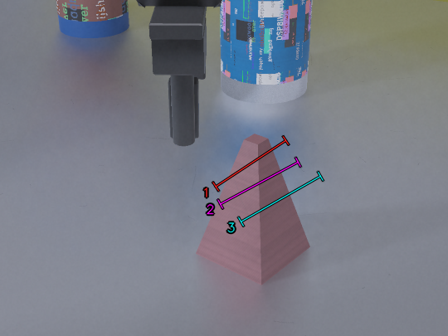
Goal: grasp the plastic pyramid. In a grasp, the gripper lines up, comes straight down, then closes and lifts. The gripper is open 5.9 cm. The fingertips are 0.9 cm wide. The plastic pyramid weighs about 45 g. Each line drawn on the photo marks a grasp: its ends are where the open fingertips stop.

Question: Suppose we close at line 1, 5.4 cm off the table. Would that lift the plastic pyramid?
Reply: Yes.
